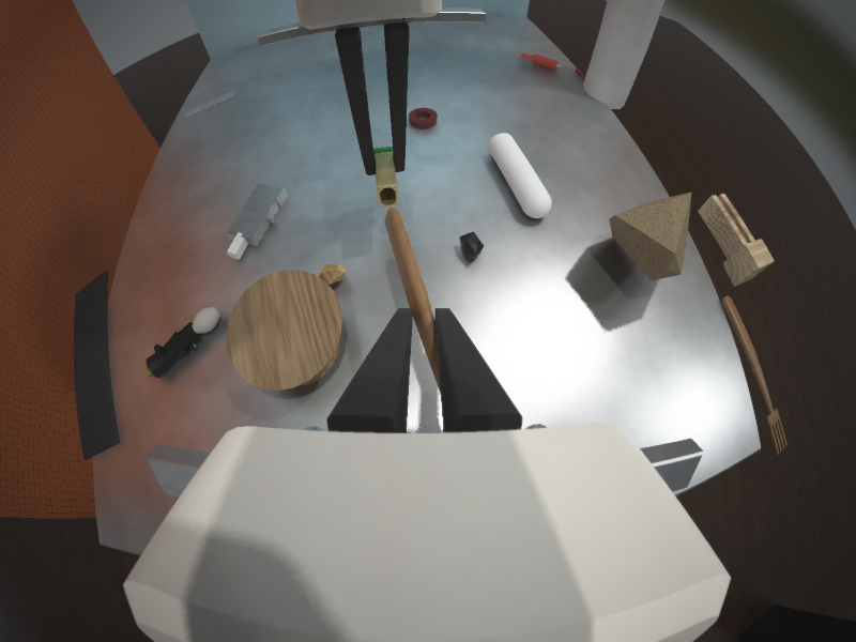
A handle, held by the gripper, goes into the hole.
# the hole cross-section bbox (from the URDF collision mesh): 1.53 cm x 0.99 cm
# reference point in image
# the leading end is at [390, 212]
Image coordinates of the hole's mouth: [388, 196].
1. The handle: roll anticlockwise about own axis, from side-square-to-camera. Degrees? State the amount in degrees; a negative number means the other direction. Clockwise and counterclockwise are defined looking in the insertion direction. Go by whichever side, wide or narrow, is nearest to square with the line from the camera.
-33
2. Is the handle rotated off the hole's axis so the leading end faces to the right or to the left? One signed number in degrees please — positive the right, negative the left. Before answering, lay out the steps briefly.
Leading end at [390, 212]
50 mm back along its center line: [413, 286]
If it were straight, that would be at [399, 288]
The difference has a component of 14.6 px to the right
At about 2.14 px/mm, that's 14.6 / 2.14 = 6.8 mm
Its tail end leans asin(6.8 / 50) = 8° that way, so its leading end points to the left
Answer: -8
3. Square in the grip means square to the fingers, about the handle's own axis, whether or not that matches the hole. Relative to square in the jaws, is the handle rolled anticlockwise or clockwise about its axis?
clockwise
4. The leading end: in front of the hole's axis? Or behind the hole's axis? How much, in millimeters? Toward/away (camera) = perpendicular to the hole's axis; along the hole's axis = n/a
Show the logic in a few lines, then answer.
Leading end at [390, 212], hole at [388, 196]
Gap along the axis ≈ 29.0 mm
Pushed straight in, it lands at [387, 178]
Its miss has a component of 18.2 px toward the viewer
Scale that way ≈ 1.19 px/mm
Offset = 18.2 / 1.19 = 15.3 mm
Answer: in front, 15.3 mm
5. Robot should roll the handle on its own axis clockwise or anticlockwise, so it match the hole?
anticlockwise
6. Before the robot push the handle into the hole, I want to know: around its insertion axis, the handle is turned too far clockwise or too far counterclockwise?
Too far clockwise
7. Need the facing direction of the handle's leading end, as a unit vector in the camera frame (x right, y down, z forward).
[-0.27, -0.86, 0.43]
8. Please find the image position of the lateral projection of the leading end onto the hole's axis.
[391, 230]
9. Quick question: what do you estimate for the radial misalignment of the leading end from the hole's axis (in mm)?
15.4 mm
